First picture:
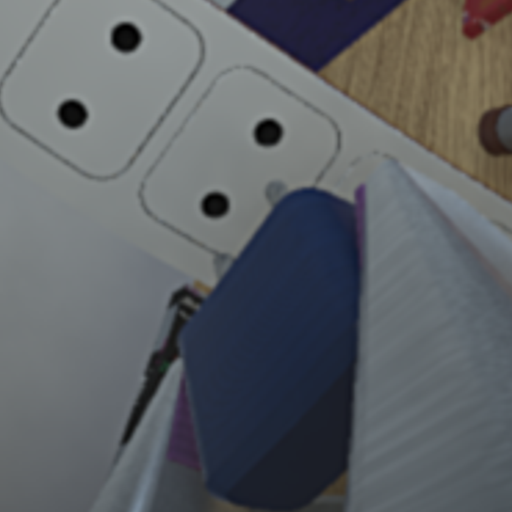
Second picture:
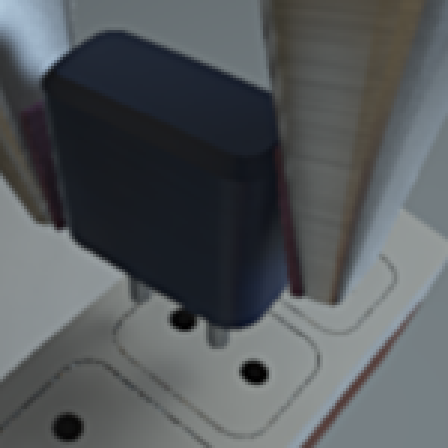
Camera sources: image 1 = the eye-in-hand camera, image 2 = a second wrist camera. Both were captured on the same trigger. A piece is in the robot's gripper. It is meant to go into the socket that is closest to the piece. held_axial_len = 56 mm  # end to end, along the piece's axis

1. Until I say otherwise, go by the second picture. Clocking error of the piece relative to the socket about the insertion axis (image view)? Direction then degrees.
CCW 4 deg
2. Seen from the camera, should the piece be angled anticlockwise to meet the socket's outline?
No
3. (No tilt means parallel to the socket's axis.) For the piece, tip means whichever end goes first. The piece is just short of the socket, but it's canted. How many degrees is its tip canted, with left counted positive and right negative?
-8°
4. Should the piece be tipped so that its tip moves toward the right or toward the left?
Its tip should move toward the left.
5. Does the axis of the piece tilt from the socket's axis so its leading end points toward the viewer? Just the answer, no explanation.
no
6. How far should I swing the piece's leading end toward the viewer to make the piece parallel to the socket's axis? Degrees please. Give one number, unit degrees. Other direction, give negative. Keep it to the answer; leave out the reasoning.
3
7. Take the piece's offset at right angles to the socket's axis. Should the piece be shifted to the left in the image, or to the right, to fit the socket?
It should be shifted to the right.
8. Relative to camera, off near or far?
Near
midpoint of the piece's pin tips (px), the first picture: (248, 225)
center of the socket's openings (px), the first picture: (241, 169)
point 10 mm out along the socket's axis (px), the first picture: (248, 186)
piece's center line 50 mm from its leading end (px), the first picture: (321, 408)
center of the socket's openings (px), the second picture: (218, 345)
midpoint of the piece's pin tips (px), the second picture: (178, 318)
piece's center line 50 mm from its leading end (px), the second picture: (171, 115)
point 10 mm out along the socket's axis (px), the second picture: (226, 316)
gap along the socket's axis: 8 mm
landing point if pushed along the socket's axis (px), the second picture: (174, 340)
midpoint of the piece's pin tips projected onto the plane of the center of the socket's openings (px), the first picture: (243, 210)
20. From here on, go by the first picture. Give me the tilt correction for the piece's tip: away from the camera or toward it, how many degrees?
Away from the camera, 9°
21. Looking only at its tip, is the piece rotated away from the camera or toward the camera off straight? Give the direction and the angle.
Toward the camera, 9°
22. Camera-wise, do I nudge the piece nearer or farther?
nearer
